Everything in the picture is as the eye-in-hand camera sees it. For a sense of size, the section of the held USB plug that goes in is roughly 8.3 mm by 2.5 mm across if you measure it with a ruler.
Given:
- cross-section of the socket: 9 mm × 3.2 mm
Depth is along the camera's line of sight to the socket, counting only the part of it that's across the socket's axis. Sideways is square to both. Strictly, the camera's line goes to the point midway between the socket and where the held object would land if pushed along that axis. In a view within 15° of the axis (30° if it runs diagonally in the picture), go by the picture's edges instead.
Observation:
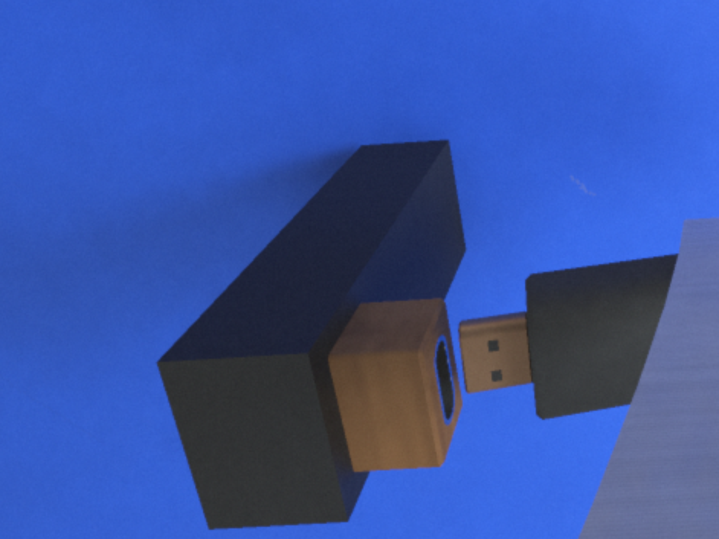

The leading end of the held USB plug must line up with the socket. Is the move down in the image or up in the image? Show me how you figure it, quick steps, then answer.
Tip at (462, 357), socket at (444, 380)
Gap along the axis ≈ 2.4 mm
Pushed straight in, it lands at (440, 359)
Its miss has a component of 21.6 px up in the image
Scale that way ≈ 10.63 px/mm
Offset = 21.6 / 10.63 = 2.0 mm
Answer: Down
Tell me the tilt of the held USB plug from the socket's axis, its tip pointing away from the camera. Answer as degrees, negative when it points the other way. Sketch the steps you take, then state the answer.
If it were straight, the held USB plug would be seen about 74° from end-on
It's seen about 84° from end-on
Its rear end leans 84 - 74 = 10° farther from the camera, so its tip points closer to the camera
Answer: -10
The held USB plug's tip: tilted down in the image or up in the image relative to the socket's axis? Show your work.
Tip at (462, 357)
10 mm back along its center line: (559, 342)
If it were straight, that would be at (558, 352)
The difference has a component of 9.7 px up in the image
At about 10.45 px/mm, that's 9.7 / 10.45 = 0.9 mm
Its rear end leans asin(0.9 / 10) = 5° that way, so its tip points down in the image
Answer: Down
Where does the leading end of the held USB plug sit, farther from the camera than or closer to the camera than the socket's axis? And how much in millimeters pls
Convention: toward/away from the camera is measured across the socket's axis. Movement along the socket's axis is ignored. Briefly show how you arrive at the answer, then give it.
Tip at (462, 357), socket at (444, 380)
Gap along the axis ≈ 2.4 mm
Pushed straight in, it lands at (440, 359)
Its miss has a component of 6.0 px closer to the camera
Scale that way ≈ 2.95 px/mm
Offset = 6.0 / 2.95 = 2.0 mm
Answer: 2.0 mm closer
